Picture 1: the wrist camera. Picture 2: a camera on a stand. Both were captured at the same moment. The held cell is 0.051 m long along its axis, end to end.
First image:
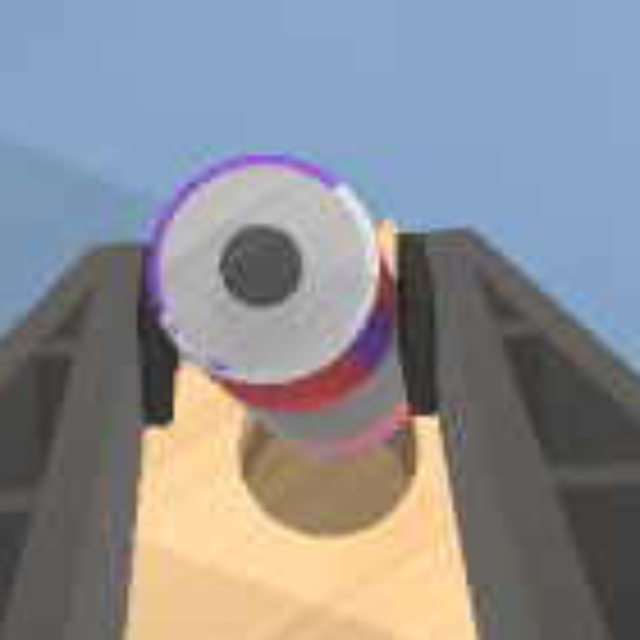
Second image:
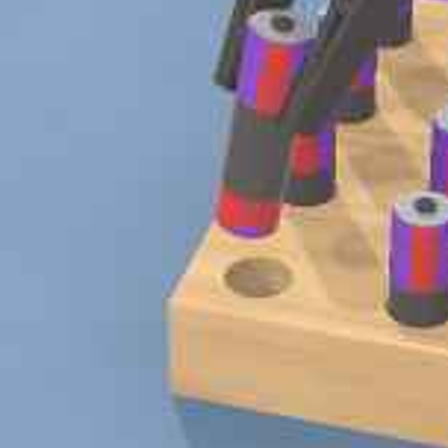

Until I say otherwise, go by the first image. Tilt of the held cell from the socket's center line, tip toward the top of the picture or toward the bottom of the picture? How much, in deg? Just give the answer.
6 degrees up

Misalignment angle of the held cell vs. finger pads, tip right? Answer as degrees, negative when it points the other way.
6

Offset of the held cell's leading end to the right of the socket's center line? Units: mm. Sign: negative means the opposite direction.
0.3

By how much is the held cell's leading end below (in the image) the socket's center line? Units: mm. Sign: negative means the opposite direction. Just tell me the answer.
-3.2

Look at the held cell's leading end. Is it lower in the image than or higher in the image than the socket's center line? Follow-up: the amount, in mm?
3.2 mm higher

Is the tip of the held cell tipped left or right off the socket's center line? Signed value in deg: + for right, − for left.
5
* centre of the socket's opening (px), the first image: (328, 448)
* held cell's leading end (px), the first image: (333, 367)
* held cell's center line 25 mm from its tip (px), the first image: (302, 323)
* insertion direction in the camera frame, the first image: [-0.04, 0.23, 0.97]
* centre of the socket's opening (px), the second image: (258, 277)
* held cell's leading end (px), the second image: (246, 220)
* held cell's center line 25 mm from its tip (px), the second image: (263, 125)
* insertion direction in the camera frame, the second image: [0.00, 0.85, 0.53]
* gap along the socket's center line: 16.4 mm
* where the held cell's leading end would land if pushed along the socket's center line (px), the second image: (246, 281)
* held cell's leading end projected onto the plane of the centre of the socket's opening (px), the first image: (332, 411)

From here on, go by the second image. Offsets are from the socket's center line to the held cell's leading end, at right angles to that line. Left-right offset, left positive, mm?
2.7 mm

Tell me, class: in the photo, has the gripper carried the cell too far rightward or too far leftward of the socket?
It has carried it too far leftward.

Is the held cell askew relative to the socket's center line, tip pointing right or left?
left

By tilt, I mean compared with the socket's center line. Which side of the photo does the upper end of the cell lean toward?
The right.
